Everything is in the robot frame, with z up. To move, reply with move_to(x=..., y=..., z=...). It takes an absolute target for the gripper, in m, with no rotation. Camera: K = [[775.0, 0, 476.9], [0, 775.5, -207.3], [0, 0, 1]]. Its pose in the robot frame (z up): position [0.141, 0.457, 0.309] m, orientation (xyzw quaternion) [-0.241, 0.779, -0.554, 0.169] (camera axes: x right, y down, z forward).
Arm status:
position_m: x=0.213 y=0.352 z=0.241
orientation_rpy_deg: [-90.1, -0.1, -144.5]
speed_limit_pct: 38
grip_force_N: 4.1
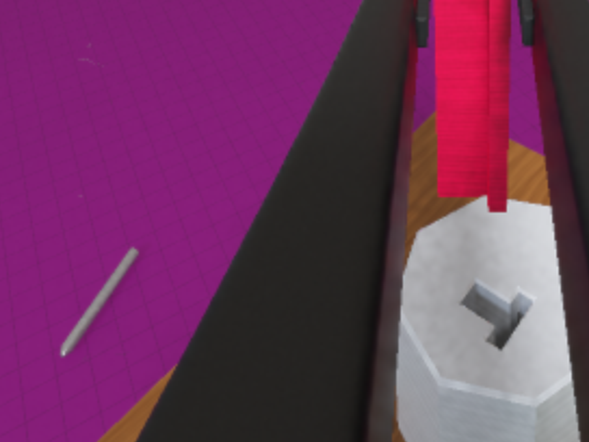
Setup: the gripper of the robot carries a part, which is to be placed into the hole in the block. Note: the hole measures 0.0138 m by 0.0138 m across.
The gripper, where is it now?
x=0.213 y=0.352 z=0.241
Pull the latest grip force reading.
4.1 N
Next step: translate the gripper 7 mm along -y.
move_to(x=0.213, y=0.345, z=0.241)
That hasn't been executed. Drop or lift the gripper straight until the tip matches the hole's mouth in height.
move_to(x=0.213, y=0.352, z=0.197)
